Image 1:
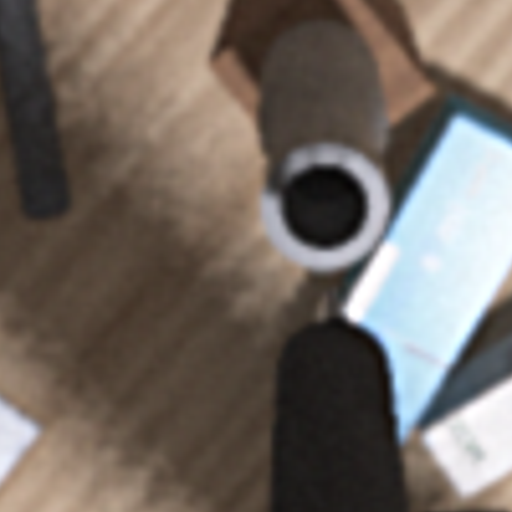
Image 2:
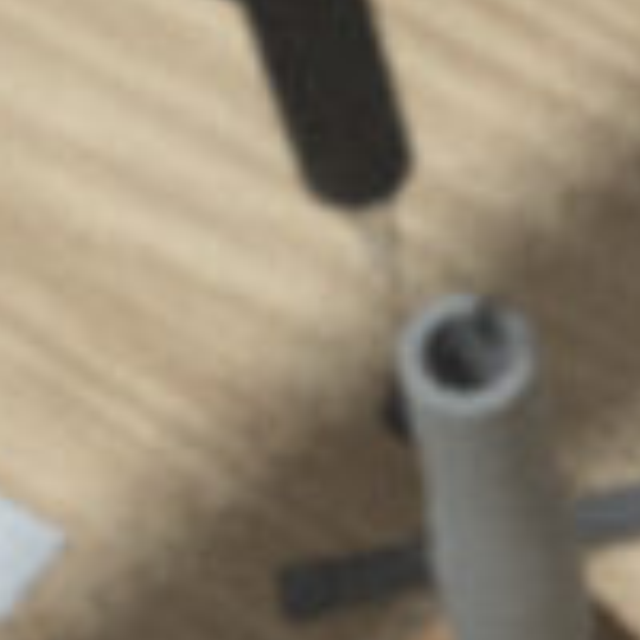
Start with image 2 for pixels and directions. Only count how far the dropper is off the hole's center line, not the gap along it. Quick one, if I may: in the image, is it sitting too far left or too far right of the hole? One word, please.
left
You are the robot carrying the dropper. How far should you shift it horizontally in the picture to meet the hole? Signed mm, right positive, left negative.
+6 mm
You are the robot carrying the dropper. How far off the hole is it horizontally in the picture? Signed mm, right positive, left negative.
-6 mm
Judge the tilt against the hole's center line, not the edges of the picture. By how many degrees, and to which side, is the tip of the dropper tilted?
1.9° to the right
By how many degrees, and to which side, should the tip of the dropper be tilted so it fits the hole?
1.9° to the left
